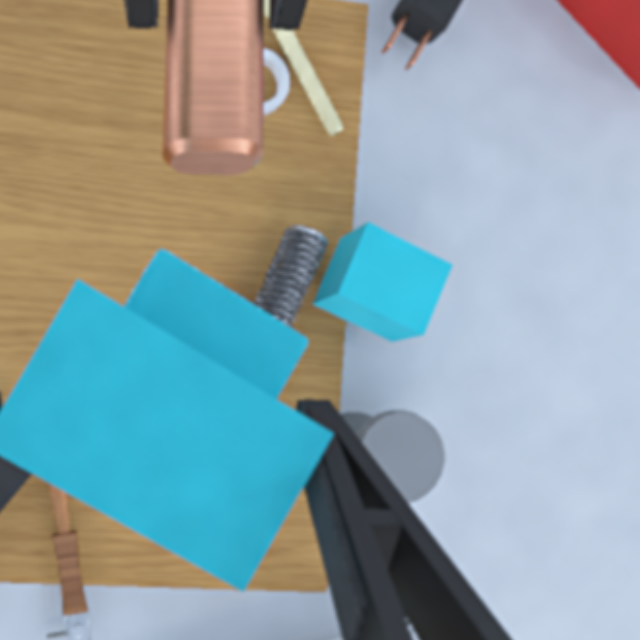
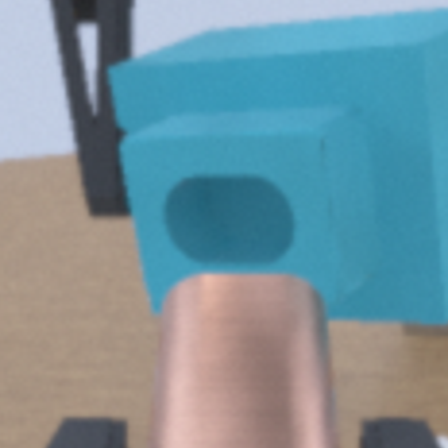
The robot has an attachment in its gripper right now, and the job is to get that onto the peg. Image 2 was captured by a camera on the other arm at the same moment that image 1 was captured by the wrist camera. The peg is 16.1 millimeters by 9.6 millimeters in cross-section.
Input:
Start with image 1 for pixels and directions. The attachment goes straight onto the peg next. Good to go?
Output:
Not yet. Swing the attachment's tail end 28.4° right and 2.3° to the near side, pivoting on its leading end. Twist it 10.8° counterclockwise, as seen from its tail end. Shift the attachment 1.8 mm left and 1.0 mm to the near side. Then push it straight on.

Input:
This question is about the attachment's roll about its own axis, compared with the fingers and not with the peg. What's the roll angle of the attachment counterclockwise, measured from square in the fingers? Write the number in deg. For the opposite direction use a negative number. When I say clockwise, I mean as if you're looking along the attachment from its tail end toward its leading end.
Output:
-9.5

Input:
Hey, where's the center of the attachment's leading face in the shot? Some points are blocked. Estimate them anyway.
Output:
(220, 305)

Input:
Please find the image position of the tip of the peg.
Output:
(212, 163)

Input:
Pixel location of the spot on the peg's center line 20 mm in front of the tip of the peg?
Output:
(209, 282)

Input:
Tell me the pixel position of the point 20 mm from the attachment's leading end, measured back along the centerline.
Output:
(157, 415)

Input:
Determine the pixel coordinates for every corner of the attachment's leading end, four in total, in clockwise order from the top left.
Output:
(160, 245), (312, 340), (269, 353), (141, 274)

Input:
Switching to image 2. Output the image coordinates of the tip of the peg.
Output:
(244, 312)

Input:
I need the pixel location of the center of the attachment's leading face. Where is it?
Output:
(227, 220)

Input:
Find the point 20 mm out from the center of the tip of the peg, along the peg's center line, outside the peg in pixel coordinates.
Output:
(244, 226)

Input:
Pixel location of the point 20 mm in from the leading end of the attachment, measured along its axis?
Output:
(305, 173)

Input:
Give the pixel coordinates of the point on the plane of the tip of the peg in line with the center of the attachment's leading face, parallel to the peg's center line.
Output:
(224, 319)

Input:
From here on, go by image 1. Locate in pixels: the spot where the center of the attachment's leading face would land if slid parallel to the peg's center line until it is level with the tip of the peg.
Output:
(223, 166)

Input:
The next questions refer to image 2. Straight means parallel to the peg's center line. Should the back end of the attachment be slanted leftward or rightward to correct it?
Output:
It should be slanted leftward.

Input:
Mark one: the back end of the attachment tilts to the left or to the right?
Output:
right
